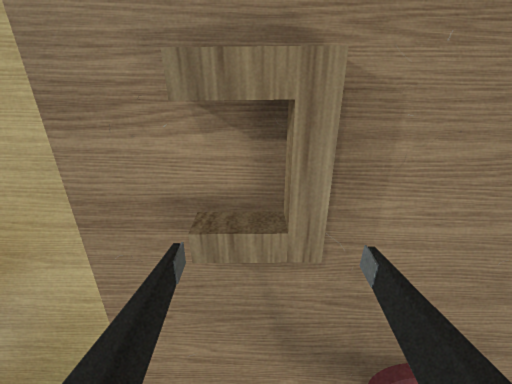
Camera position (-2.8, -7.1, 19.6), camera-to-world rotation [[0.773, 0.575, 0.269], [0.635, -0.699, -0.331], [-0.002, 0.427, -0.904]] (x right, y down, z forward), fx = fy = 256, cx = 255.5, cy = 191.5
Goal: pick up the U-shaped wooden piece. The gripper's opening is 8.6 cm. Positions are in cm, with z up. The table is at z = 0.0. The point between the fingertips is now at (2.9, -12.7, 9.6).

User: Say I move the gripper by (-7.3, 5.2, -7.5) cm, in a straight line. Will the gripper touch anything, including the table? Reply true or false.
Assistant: true

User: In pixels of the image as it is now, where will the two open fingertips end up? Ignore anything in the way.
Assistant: (160, 58) and (301, 61)

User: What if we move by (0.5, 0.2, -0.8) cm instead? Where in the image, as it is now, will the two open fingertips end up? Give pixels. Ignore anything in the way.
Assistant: (198, 245) and (364, 248)

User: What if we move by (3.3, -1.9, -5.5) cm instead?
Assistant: (227, 244) and (343, 246)

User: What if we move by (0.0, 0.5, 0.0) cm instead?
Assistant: (190, 246) and (369, 249)

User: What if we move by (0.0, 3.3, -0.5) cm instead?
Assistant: (226, 201) and (413, 205)

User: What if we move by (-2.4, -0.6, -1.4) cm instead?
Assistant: (146, 217) and (312, 220)

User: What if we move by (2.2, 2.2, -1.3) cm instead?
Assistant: (250, 231) and (413, 234)

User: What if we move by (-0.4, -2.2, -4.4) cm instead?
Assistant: (178, 227) and (308, 229)
